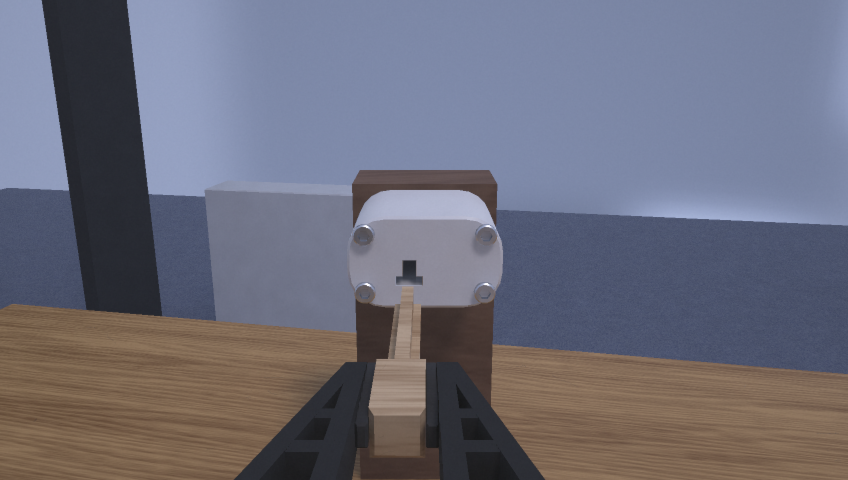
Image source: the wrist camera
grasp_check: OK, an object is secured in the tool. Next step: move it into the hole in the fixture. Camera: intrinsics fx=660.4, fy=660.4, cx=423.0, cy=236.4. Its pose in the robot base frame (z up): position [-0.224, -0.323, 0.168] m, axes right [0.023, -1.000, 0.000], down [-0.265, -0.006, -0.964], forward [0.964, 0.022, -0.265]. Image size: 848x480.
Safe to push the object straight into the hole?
Yes. It's lined up and straight, so slide it straight in.
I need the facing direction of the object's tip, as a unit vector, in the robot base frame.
[1.00, 0.02, 0.00]
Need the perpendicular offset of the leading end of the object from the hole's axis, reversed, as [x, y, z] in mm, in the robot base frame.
[0.0, 0.2, 0.3]
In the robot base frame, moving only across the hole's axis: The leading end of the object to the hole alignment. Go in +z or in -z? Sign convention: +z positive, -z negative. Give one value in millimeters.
0.3
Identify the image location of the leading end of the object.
[408, 298]
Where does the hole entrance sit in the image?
[409, 273]
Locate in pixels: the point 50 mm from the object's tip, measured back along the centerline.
[401, 385]
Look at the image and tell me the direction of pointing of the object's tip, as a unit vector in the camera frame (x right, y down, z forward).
[0.01, -0.27, 0.96]
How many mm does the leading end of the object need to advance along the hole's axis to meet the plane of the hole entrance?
21.4 mm
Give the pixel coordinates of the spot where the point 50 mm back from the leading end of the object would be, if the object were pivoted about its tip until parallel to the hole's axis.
[402, 385]
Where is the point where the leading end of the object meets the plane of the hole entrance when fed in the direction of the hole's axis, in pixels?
[409, 273]
